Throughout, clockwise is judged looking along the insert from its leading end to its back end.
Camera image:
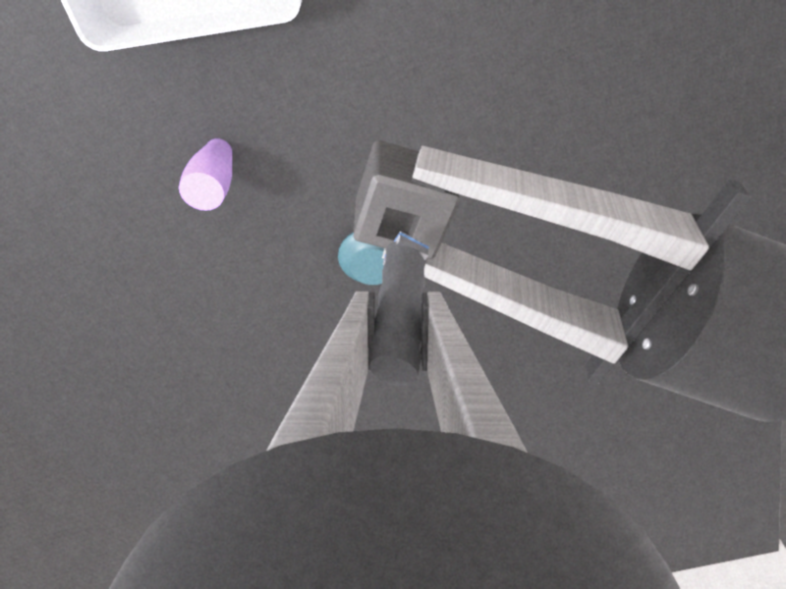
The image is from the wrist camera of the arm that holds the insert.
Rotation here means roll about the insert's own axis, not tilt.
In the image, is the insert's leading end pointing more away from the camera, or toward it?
Away
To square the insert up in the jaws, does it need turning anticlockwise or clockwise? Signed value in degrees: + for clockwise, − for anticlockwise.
+29
